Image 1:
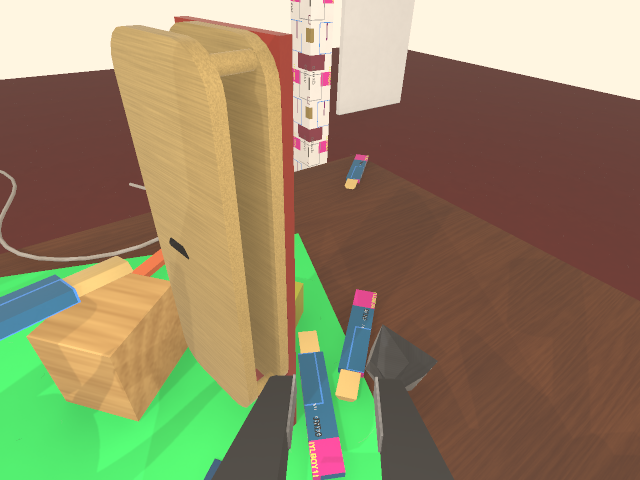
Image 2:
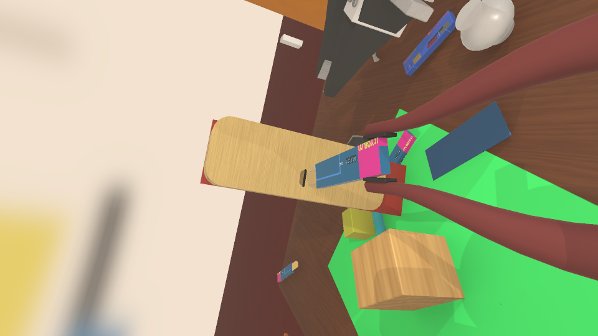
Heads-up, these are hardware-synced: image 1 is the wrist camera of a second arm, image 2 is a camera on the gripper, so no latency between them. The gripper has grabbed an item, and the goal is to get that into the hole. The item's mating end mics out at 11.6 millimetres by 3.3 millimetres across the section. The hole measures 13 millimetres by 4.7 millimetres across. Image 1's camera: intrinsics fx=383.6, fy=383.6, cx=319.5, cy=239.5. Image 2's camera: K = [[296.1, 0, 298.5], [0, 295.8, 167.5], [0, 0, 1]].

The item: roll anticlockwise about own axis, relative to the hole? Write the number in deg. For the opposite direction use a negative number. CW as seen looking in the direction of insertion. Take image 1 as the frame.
11
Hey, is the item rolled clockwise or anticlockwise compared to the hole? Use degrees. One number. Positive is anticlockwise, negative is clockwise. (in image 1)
11
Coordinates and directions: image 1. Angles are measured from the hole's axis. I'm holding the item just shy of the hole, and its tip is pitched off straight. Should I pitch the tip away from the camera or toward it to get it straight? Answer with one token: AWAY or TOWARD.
TOWARD
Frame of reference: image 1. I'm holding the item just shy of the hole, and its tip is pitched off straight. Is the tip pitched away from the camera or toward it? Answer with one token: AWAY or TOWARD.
AWAY
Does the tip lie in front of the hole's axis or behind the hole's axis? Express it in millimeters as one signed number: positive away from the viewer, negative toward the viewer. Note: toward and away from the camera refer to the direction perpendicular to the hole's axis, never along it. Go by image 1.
0.5
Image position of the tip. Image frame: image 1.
[123, 262]
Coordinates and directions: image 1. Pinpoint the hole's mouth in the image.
[178, 247]
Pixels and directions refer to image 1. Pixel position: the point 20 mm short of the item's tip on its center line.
[55, 292]
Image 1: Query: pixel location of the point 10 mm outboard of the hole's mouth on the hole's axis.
[151, 259]
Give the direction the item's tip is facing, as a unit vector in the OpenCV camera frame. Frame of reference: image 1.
[0.62, -0.39, 0.68]
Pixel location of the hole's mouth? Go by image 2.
[302, 177]
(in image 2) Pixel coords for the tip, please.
[309, 179]
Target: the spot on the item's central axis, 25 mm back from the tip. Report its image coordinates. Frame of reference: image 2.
[324, 174]
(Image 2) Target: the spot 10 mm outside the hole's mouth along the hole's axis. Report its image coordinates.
[308, 177]
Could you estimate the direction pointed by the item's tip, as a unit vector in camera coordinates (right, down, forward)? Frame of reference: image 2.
[-0.32, 0.15, 0.94]
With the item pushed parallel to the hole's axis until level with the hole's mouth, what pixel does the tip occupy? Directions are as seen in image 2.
[299, 180]
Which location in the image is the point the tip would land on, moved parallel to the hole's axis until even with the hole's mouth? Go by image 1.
[173, 239]
